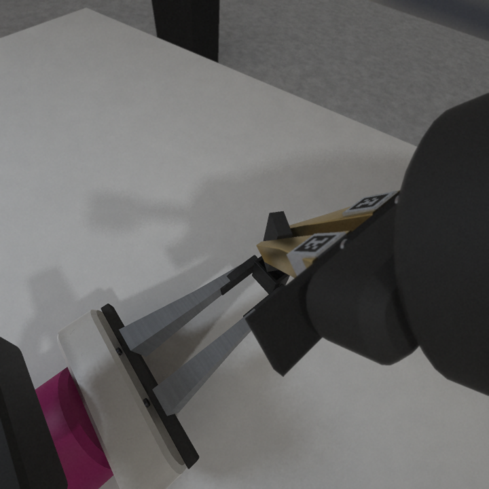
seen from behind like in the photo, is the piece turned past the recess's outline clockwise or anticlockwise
clockwise
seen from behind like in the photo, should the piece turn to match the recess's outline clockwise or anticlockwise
anticlockwise
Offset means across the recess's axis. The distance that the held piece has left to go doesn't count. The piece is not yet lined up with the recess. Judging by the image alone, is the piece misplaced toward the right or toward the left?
Toward the left
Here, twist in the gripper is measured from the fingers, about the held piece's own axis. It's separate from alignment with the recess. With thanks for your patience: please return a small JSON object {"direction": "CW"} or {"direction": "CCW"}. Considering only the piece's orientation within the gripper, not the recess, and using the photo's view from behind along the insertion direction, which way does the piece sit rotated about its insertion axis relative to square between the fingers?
{"direction": "CW"}
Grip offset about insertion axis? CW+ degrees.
+27°
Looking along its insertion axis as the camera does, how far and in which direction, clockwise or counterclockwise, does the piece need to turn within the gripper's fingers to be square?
It needs to turn 27° counterclockwise in the fingers.
